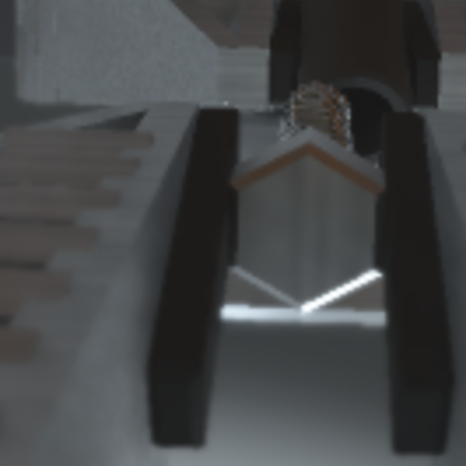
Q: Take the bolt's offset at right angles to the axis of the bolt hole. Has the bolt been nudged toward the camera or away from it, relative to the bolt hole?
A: Toward it
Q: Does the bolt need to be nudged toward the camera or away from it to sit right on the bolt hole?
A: Away from it
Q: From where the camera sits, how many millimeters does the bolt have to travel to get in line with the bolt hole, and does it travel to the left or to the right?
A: 3 mm, to the right
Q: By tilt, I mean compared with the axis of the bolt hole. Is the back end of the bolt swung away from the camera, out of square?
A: No
